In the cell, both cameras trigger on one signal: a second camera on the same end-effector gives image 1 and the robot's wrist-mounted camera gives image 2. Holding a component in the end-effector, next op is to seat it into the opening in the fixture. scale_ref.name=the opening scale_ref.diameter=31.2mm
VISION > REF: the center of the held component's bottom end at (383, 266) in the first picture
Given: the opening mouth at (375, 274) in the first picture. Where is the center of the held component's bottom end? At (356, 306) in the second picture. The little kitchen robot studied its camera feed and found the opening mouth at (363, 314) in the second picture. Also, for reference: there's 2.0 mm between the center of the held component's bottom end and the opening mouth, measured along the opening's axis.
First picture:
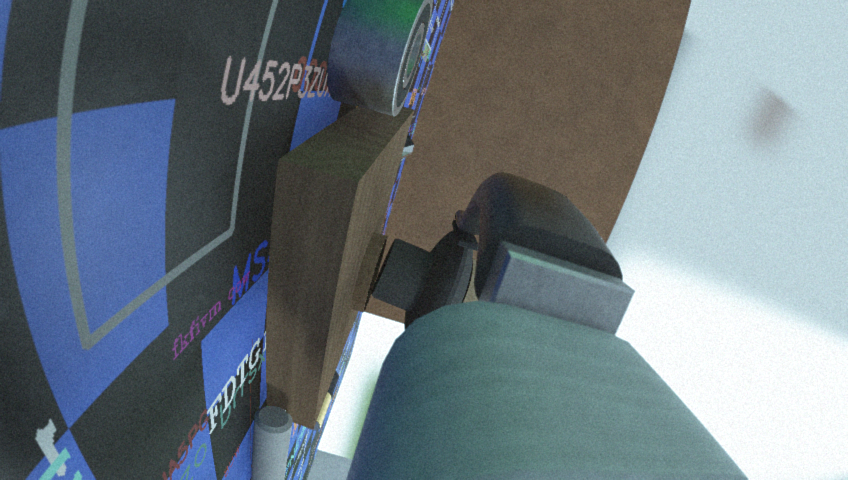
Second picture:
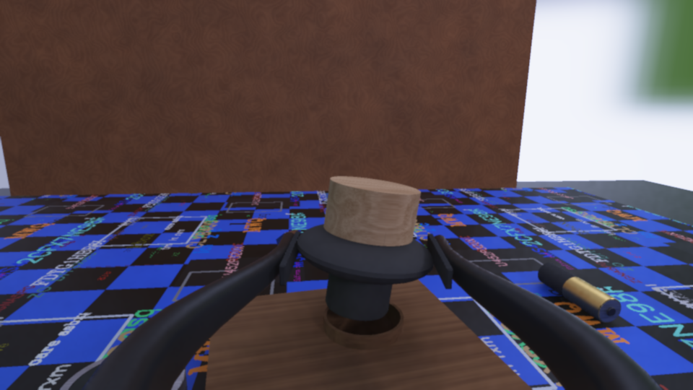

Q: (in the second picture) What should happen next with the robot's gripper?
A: Swing the component's tail end 7° to the left and 4° nearer to the camera, pivoting on its tip. Move the component 3.1 mm to the right and 3.4 mm nearer to the camera. Then slide it straight in.
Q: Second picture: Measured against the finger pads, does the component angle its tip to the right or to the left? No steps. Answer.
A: left
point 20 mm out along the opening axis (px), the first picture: (421, 288)
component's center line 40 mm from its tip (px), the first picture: (466, 301)
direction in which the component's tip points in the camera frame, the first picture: [-0.91, -0.40, -0.13]
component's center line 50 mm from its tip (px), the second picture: (374, 192)
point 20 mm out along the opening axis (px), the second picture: (364, 270)
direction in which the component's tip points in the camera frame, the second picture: [-0.14, 0.98, 0.17]
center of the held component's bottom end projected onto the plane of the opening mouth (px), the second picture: (356, 310)
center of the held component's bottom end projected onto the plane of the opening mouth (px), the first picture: (378, 265)
